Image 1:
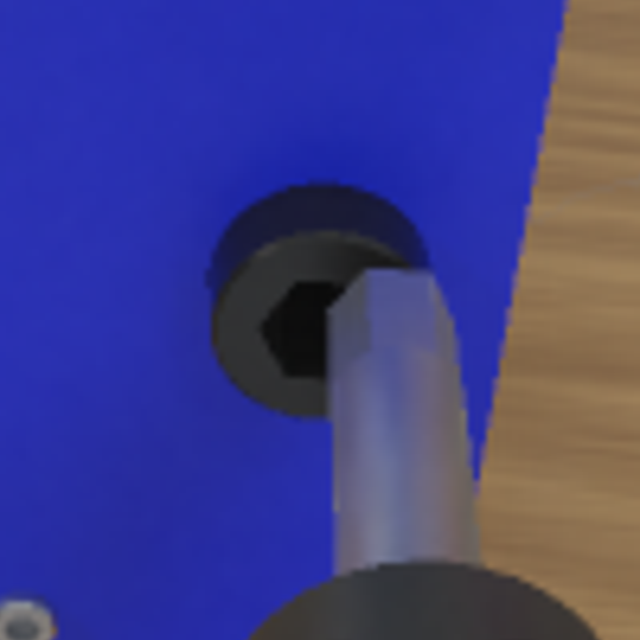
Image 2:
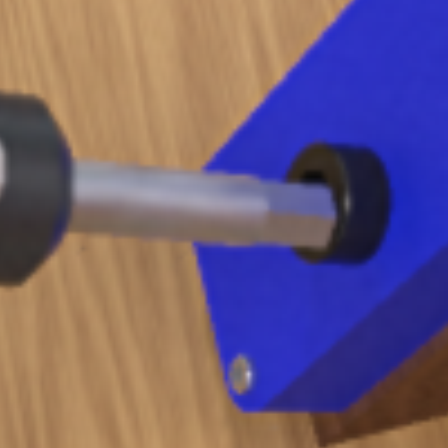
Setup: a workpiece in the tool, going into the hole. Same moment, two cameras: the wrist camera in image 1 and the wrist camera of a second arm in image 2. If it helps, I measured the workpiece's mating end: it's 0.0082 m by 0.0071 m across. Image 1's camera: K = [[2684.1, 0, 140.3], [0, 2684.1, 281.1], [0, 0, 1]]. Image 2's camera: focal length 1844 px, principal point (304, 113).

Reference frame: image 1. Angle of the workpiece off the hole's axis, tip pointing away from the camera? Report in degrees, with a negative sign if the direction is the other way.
0
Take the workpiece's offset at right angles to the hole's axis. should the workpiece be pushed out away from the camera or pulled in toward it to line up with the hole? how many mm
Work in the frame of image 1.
pushed out away from the camera, 2 mm
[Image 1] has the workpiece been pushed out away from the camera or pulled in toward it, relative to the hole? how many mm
pulled in toward the camera, 2 mm
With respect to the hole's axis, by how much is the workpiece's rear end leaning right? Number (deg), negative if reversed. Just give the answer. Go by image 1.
-1
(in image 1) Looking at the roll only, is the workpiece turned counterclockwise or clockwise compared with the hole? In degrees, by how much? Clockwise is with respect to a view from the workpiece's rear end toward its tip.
0 degrees
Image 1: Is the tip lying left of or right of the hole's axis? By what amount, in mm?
4 mm right
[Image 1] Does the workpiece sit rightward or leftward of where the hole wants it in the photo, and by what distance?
Rightward, 4 mm
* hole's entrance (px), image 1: (323, 331)
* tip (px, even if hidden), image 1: (390, 312)
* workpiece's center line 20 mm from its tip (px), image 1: (404, 499)
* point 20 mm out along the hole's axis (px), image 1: (337, 518)
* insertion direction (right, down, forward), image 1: [0.02, -0.54, 0.84]
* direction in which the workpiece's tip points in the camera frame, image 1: [0.04, -0.54, 0.84]
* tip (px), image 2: (321, 217)
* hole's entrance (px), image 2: (311, 202)
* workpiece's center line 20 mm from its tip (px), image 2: (173, 204)
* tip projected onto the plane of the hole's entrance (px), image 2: (331, 218)
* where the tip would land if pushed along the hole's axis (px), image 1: (389, 299)
